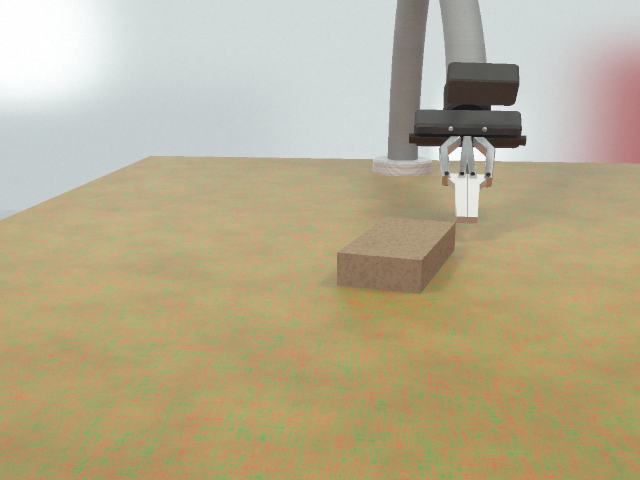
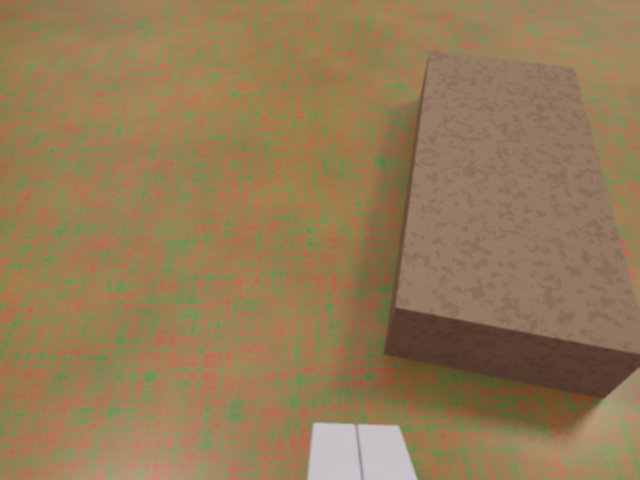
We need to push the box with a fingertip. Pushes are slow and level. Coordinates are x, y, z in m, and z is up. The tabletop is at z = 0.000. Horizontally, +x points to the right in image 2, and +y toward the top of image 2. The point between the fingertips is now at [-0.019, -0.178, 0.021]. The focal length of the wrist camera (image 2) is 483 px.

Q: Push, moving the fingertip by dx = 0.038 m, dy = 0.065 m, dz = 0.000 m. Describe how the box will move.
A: It slides along with almost no turn.

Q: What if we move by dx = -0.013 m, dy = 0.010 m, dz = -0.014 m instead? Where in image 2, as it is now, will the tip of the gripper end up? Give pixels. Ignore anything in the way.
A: [298, 422]

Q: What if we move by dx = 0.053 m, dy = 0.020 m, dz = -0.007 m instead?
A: [547, 378]

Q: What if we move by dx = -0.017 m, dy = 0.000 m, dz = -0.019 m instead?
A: [283, 467]

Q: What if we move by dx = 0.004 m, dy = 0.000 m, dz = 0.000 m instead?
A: [374, 442]

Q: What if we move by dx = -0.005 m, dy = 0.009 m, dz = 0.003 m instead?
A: [332, 399]

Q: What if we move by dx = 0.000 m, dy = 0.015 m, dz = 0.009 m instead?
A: [355, 364]
